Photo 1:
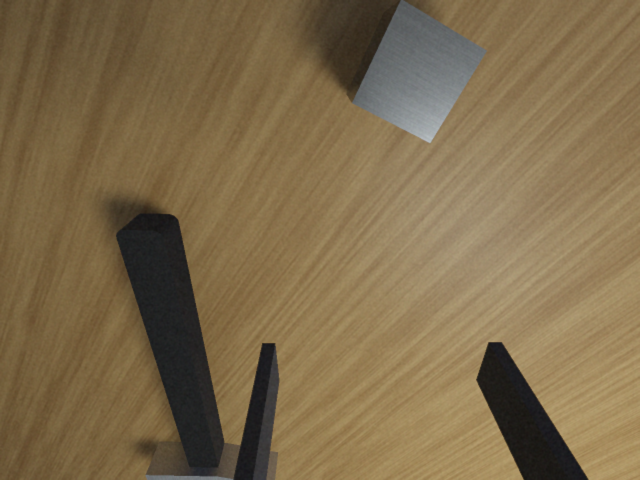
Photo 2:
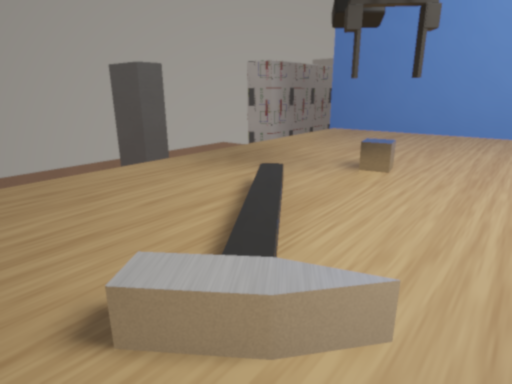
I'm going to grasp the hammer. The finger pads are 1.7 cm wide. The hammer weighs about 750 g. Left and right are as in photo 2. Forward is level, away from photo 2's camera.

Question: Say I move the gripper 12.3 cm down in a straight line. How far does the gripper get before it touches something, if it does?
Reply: About 11.7 cm
